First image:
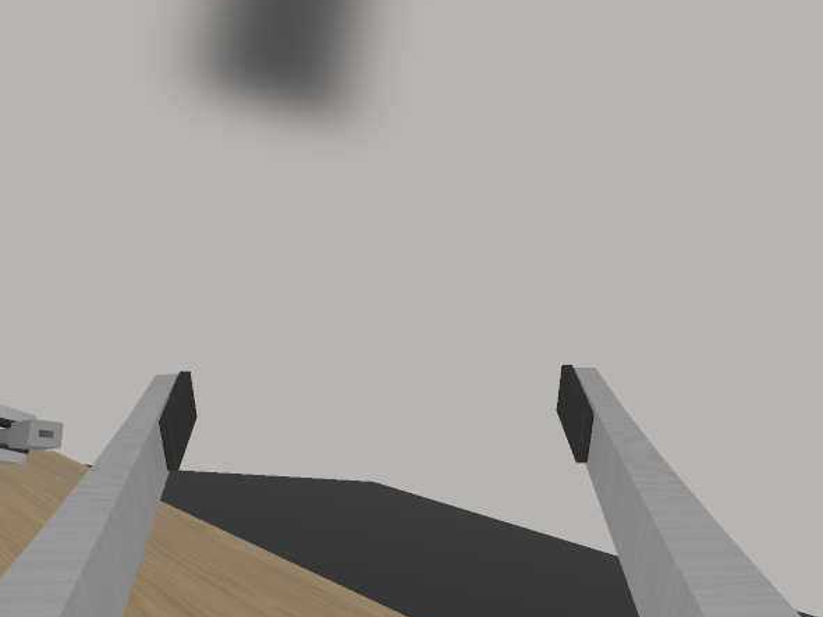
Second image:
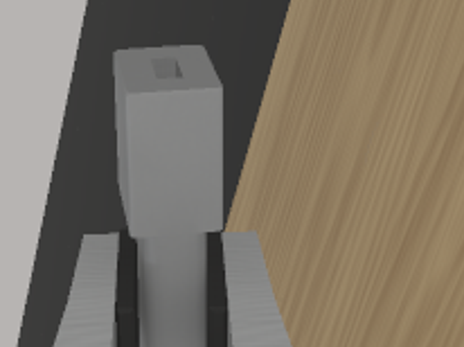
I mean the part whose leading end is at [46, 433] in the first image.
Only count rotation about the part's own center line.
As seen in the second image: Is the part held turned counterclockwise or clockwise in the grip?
counterclockwise
